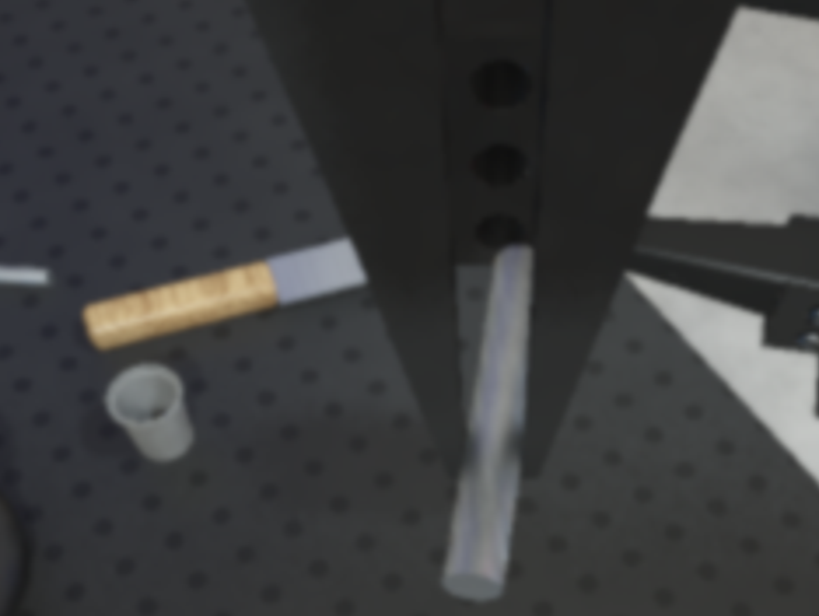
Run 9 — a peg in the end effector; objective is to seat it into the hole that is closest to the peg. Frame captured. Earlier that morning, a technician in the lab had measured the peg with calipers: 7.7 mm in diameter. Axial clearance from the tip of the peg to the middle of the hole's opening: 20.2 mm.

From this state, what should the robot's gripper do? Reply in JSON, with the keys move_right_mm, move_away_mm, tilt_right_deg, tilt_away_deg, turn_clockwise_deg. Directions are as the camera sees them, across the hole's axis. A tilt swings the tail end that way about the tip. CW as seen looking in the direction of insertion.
{"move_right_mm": -3.2, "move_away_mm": 2.2, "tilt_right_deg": 7, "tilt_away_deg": 4, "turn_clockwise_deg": 0}
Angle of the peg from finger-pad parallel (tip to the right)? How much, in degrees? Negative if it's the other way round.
7
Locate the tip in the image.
(521, 265)
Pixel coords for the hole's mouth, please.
(500, 166)
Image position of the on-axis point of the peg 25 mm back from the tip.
(500, 406)
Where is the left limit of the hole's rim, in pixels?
(472, 166)
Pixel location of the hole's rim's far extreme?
(500, 186)
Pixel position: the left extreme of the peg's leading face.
(495, 263)
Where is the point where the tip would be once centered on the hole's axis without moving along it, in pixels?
(500, 275)
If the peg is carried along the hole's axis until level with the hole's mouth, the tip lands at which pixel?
(520, 155)
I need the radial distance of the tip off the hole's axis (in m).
0.0038
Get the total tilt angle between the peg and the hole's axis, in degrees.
9
